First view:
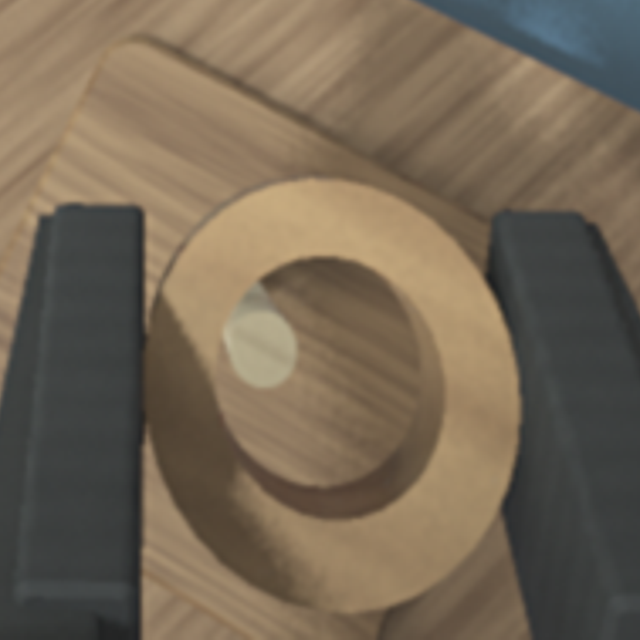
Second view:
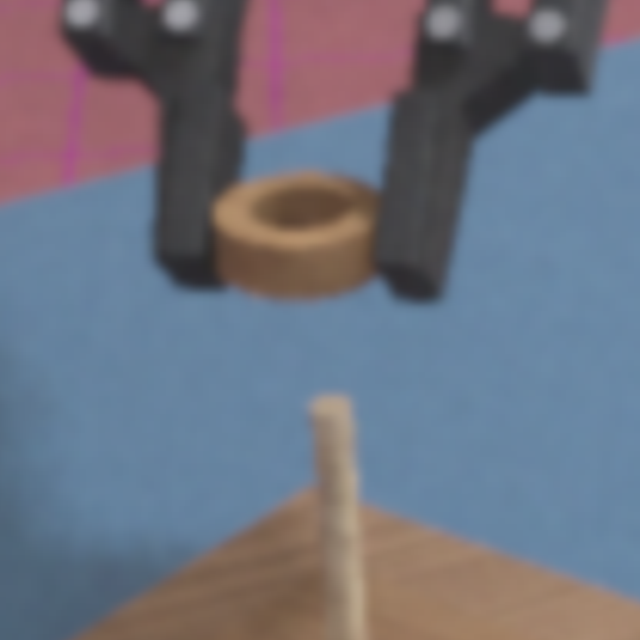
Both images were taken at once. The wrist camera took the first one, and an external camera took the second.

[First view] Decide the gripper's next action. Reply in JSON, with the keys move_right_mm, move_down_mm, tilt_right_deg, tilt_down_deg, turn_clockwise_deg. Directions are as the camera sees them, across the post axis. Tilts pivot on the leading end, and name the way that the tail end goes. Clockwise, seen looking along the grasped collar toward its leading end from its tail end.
{"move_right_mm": -2.2, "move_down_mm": 2.3, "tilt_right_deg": 0, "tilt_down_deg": 0, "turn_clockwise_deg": 0}
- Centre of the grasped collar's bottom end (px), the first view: (315, 362)
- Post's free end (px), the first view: (263, 348)
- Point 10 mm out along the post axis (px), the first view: (271, 366)
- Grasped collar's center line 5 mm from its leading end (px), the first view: (322, 373)
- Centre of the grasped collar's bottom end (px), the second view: (304, 264)
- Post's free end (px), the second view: (331, 405)
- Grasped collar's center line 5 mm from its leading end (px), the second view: (302, 233)
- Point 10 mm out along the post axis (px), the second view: (327, 346)
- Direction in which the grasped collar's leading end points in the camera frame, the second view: [0.06, 0.84, 0.54]
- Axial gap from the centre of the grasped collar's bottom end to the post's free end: 25 mm
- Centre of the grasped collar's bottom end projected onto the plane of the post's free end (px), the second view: (313, 412)
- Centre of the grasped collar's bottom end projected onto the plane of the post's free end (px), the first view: (285, 319)

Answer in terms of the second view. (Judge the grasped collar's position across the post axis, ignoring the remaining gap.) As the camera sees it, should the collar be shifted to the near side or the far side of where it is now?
the far side
